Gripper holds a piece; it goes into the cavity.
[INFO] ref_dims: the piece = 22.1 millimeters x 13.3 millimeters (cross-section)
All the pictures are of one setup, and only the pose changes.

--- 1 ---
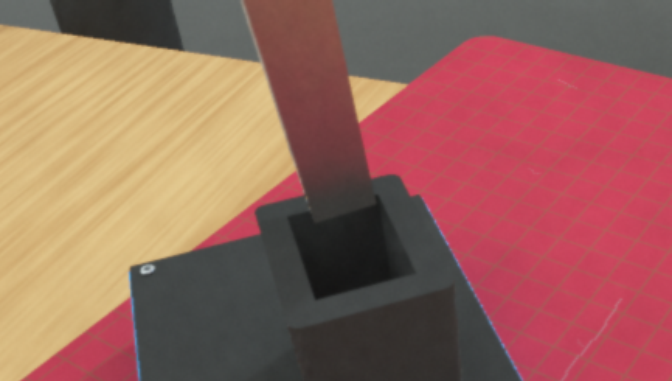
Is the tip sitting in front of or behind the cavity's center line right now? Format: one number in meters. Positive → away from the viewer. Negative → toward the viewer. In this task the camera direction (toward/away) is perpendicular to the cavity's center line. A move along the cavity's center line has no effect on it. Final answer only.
0.011
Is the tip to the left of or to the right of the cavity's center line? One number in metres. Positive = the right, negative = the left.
-0.001
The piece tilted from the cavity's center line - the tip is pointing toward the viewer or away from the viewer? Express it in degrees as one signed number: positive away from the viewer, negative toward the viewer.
11
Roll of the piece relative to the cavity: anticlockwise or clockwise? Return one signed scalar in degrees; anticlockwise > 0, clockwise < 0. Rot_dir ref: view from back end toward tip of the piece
0
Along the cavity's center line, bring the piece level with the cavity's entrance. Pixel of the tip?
[339, 215]

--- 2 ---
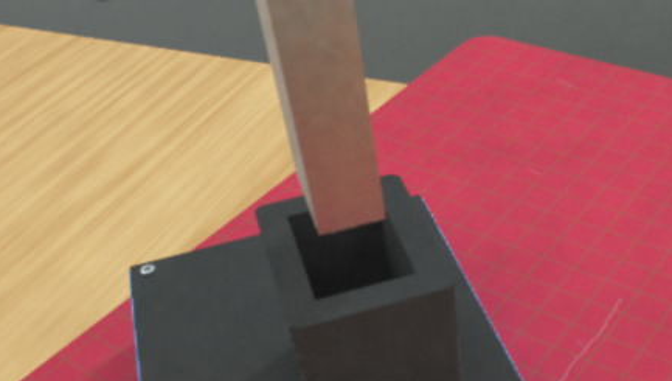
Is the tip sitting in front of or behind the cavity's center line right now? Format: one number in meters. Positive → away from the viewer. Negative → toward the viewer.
0.000
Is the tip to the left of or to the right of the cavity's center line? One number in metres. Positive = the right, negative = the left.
0.000
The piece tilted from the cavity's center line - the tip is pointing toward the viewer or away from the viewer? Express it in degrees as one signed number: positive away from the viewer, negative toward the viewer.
0
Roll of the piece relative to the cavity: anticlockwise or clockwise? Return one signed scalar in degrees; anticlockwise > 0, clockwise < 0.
0
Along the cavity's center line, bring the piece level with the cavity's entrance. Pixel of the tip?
[348, 243]

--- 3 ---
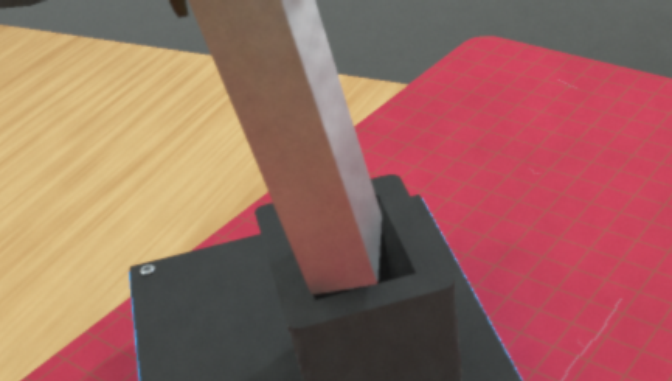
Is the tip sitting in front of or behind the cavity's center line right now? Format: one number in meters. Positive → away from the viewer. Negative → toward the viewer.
-0.007
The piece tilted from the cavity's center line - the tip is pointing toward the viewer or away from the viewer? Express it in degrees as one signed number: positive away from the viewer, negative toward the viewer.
-2
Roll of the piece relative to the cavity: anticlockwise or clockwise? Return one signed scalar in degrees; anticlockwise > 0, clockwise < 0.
-17
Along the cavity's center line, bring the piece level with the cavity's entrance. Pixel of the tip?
[350, 264]
